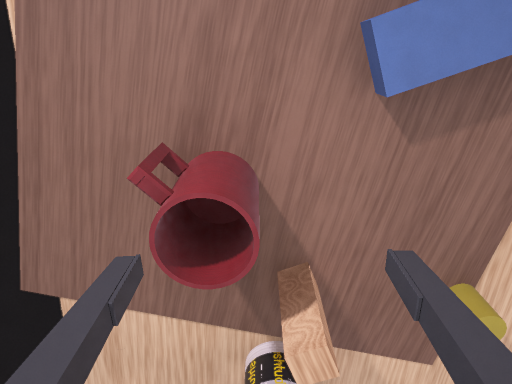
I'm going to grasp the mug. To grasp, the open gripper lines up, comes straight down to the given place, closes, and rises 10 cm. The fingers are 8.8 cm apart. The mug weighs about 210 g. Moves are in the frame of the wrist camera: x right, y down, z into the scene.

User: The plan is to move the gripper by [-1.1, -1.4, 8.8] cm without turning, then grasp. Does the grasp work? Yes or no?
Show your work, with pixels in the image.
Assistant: Open fingertips: [169, 211] and [314, 208]
Their height above the table: 9.9 cm
Way in: clear.
Between the pads: nothing. They close 0.4 cm short of it.
Answer: No
